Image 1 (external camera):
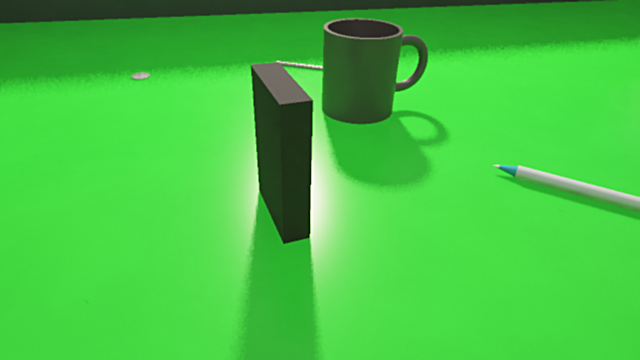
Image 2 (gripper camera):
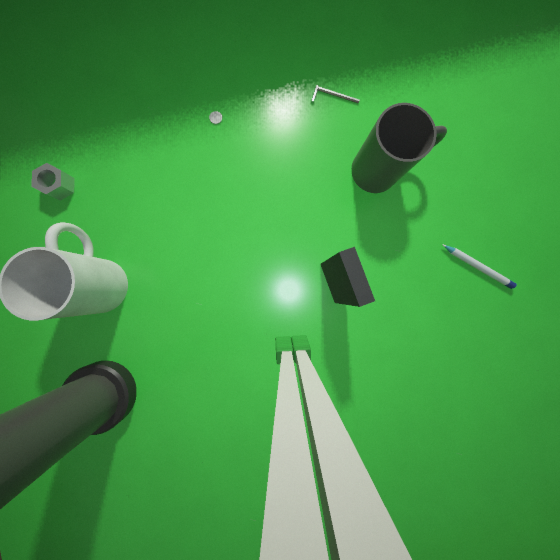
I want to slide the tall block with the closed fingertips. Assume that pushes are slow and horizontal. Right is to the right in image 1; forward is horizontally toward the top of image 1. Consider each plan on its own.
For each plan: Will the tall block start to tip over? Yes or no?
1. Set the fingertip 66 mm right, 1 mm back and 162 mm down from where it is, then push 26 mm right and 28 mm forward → No
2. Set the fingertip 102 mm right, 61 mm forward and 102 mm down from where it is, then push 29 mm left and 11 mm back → Yes
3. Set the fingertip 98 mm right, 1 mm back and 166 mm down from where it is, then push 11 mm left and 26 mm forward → No
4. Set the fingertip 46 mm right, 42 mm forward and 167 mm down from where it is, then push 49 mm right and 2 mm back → No
